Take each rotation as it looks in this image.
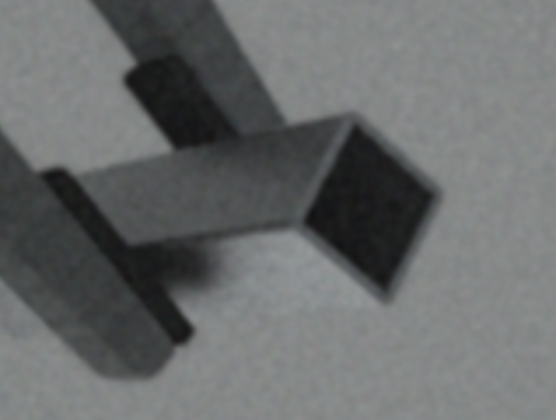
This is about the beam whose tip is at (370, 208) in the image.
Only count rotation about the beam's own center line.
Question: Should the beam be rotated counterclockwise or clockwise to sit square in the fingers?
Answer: clockwise
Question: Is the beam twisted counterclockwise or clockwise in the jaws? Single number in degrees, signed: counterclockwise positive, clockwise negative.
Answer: 14
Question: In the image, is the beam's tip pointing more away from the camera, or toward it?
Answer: toward
